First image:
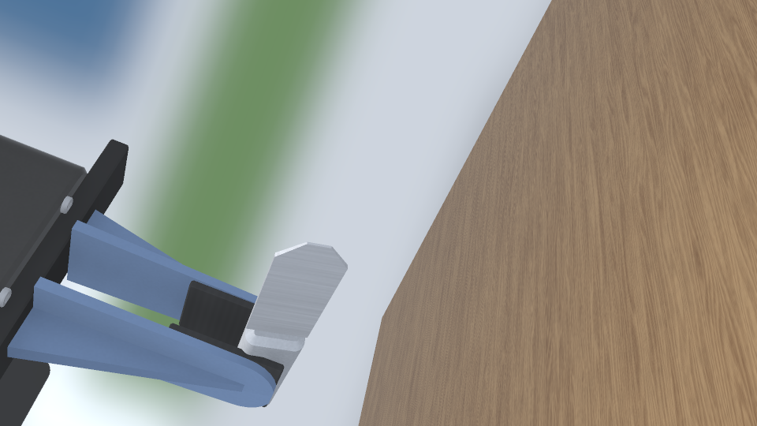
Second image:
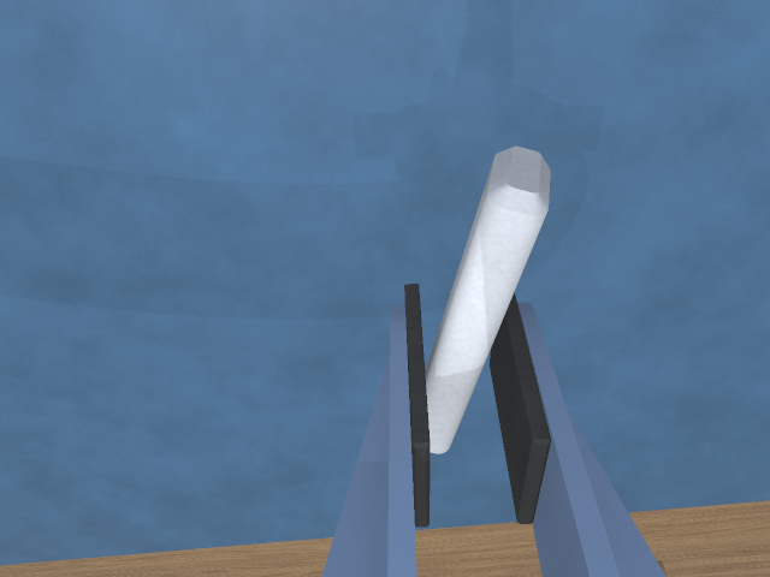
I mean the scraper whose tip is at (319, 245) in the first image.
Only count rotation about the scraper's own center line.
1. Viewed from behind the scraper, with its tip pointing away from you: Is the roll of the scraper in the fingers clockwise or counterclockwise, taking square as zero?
Clockwise
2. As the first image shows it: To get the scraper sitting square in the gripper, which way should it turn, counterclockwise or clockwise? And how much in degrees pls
13° clockwise
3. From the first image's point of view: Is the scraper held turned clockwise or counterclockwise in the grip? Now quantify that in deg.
13° counterclockwise
